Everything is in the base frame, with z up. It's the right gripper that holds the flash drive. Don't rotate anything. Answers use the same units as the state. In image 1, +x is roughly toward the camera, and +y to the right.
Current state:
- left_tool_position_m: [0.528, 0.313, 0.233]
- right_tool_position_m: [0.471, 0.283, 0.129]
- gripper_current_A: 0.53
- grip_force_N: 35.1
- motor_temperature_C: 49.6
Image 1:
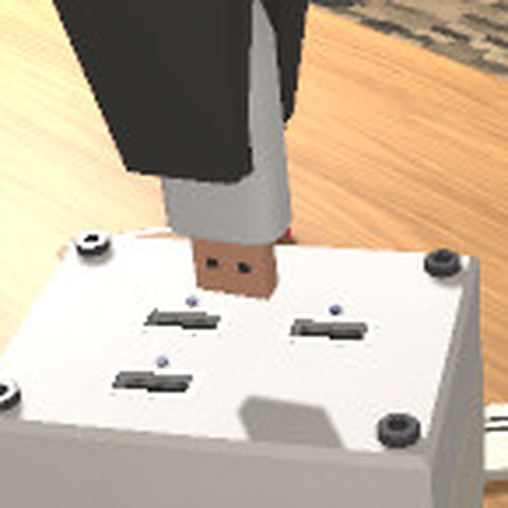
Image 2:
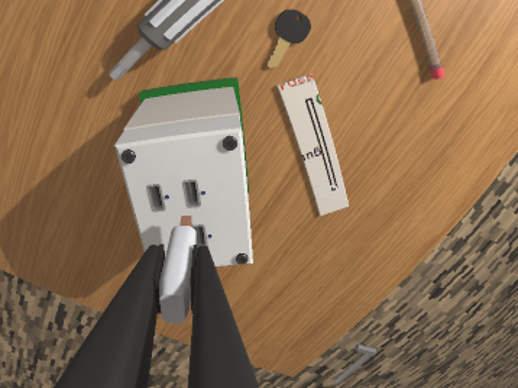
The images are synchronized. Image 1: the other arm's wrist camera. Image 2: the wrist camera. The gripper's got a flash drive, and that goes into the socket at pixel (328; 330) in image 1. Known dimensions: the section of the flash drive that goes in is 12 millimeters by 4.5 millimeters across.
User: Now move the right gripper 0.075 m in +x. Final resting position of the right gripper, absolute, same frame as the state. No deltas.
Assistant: [0.546, 0.283, 0.129]
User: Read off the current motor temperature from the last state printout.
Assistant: 49.6 C
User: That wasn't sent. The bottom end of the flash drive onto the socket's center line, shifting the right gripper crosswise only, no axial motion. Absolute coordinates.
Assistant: [0.471, 0.296, 0.129]
